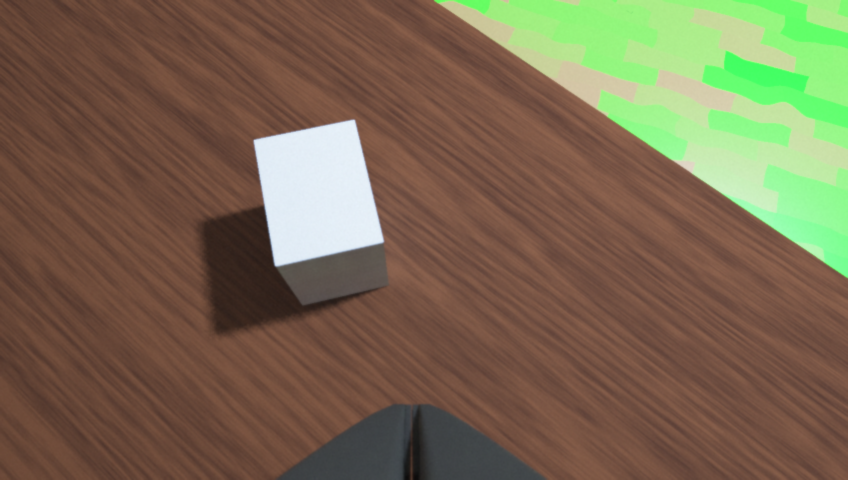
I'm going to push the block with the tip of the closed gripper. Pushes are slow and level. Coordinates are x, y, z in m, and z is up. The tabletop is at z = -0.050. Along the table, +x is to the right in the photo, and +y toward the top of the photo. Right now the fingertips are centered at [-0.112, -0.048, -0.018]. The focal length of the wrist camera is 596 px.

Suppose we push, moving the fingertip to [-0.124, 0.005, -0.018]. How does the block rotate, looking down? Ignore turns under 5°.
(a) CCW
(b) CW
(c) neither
a
